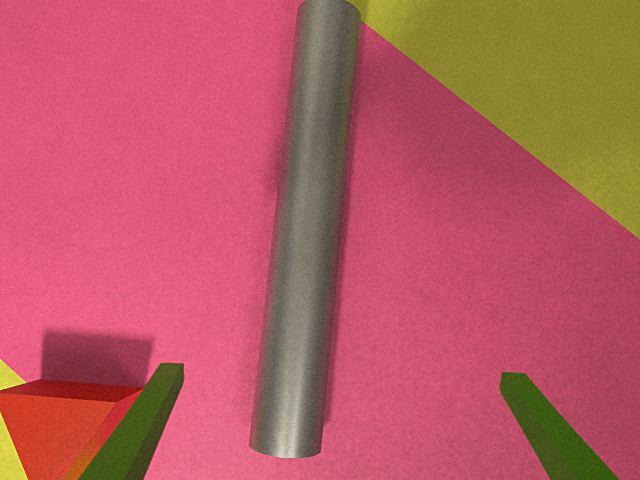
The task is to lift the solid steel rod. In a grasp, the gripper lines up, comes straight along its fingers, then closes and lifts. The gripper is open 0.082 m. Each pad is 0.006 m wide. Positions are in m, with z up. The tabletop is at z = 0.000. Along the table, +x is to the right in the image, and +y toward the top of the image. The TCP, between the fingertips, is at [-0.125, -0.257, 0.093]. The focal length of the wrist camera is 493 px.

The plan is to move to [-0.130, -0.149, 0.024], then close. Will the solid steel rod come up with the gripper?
No.

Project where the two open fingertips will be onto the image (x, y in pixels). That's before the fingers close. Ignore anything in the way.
[221, 86] and [413, 94]

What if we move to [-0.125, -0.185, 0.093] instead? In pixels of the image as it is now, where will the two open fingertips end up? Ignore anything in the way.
[193, 102] and [488, 113]

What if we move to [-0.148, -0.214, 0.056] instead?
[145, 226] and [385, 234]

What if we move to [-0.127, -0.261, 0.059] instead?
[203, 370] and [454, 377]

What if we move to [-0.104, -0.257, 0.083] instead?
[268, 366] and [560, 374]
